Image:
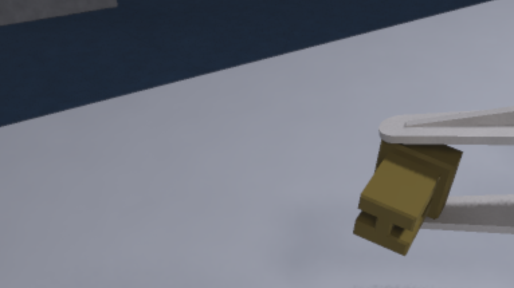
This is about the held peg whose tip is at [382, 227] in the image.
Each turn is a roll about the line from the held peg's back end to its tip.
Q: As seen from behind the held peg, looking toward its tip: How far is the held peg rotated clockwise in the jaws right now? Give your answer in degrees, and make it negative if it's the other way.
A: -20
